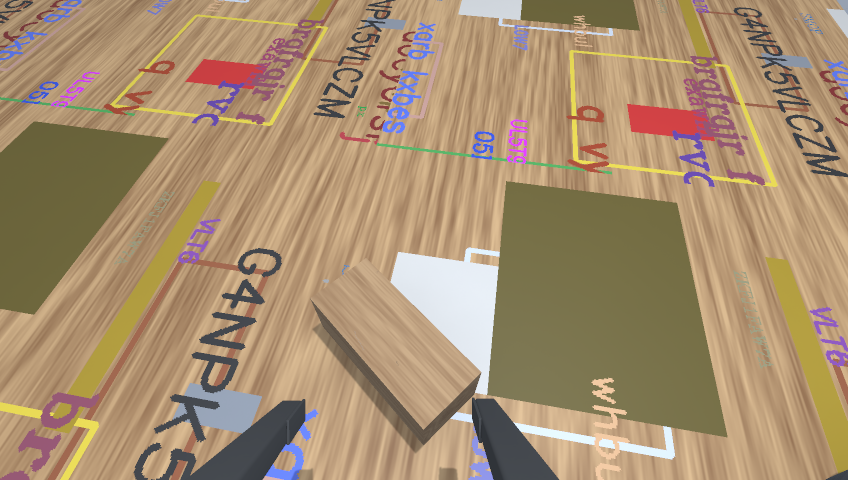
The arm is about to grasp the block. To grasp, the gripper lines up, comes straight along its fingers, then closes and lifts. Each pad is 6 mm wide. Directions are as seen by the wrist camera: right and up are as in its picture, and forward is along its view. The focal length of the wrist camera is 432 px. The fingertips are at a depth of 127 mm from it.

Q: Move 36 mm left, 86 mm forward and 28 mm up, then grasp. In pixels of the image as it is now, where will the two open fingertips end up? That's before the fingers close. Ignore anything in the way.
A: (280, 284) and (379, 283)

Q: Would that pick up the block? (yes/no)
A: no
